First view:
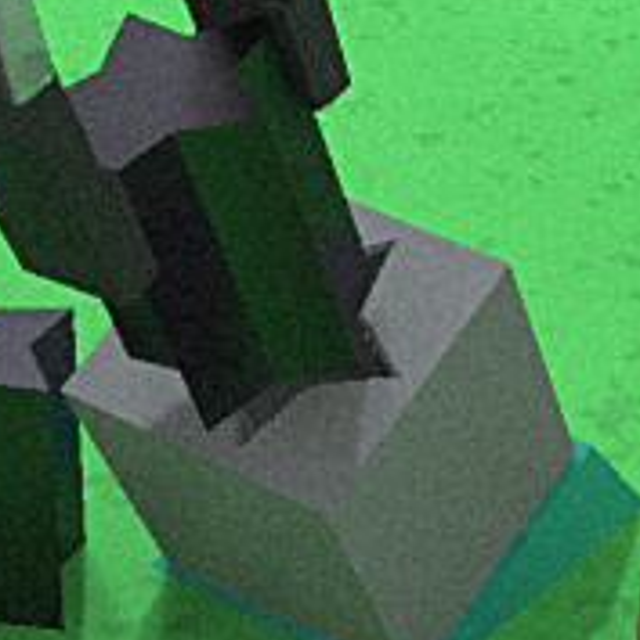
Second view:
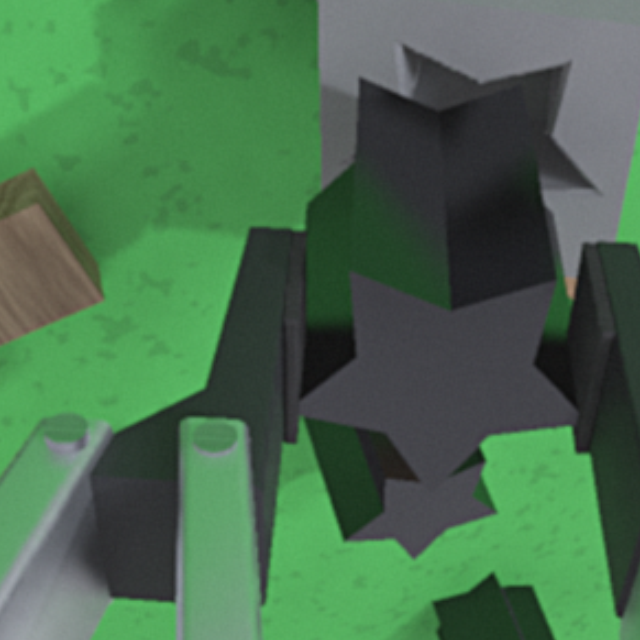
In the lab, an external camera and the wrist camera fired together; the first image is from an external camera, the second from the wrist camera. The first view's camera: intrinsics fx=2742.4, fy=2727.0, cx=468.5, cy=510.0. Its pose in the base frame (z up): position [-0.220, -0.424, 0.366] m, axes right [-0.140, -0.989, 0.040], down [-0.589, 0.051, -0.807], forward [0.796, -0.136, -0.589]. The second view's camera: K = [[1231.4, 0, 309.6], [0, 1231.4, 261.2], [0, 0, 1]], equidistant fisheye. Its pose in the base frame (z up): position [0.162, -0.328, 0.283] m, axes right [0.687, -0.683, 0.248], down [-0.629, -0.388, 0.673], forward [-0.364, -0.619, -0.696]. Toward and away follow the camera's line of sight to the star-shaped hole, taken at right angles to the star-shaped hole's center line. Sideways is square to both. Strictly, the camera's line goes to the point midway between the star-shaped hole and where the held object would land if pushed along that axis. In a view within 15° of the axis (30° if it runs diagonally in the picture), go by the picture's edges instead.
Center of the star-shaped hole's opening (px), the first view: (283, 327)
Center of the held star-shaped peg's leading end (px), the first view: (258, 335)
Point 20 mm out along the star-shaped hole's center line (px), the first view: (244, 246)
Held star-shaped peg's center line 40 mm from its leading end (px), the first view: (170, 123)
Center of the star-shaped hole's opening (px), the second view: (475, 145)
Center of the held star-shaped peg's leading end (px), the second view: (433, 174)
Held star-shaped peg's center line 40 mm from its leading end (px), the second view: (441, 348)
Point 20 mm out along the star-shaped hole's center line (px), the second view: (460, 233)
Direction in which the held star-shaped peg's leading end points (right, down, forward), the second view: [0.06, -0.60, 0.80]
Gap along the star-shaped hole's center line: 6.1 mm
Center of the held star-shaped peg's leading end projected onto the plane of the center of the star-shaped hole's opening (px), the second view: (438, 149)
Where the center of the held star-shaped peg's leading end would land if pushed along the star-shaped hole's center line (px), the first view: (270, 358)
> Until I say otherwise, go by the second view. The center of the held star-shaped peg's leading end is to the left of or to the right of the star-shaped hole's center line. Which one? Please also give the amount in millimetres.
Left, 5.4 mm
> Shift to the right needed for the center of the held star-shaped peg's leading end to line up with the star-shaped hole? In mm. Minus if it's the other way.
5.4
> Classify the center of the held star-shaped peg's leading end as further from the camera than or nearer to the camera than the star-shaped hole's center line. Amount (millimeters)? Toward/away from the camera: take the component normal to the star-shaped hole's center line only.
Further, 2.0 mm
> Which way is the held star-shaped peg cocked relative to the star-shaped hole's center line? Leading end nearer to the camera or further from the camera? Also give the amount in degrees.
Further, 8°
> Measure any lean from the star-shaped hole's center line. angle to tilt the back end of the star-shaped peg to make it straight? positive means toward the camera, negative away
-8°
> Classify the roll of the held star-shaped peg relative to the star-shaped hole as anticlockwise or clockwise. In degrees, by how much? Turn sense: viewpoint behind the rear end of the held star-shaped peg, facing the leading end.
Clockwise, 1°
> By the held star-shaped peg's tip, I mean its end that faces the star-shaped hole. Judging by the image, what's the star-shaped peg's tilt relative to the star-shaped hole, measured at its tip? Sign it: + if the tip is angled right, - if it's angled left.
-8°
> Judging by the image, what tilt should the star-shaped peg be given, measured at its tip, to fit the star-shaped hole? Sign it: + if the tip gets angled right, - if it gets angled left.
8°
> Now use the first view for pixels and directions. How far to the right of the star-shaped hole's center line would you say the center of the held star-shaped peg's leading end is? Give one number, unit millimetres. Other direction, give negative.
-3.8
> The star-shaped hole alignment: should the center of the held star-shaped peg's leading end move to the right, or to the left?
Right
